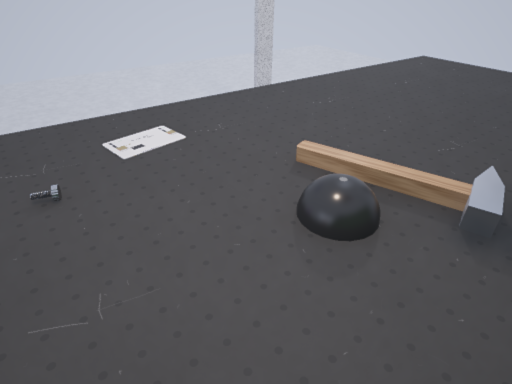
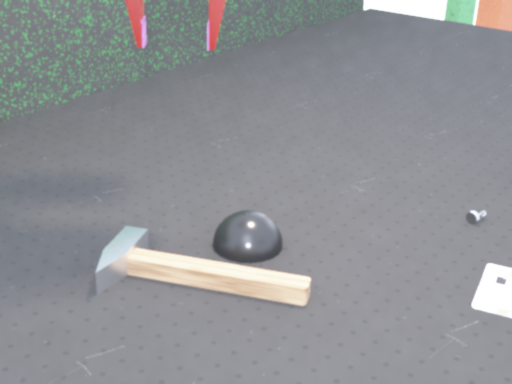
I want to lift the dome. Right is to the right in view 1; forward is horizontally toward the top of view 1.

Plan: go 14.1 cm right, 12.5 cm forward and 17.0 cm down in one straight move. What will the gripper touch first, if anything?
Nothing
